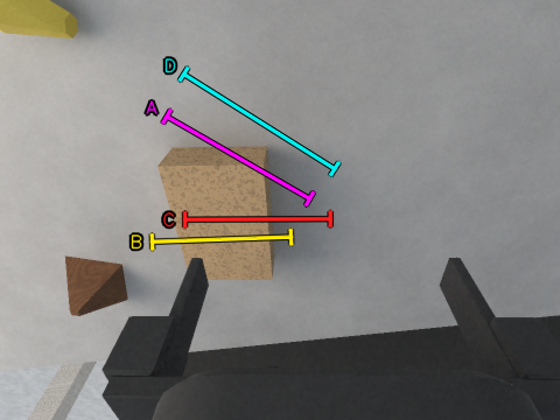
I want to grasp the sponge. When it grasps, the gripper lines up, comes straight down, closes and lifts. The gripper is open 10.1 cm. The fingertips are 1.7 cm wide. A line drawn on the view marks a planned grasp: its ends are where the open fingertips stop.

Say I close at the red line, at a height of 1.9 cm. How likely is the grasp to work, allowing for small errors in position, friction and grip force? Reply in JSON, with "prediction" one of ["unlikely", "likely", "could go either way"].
{"prediction": "unlikely"}
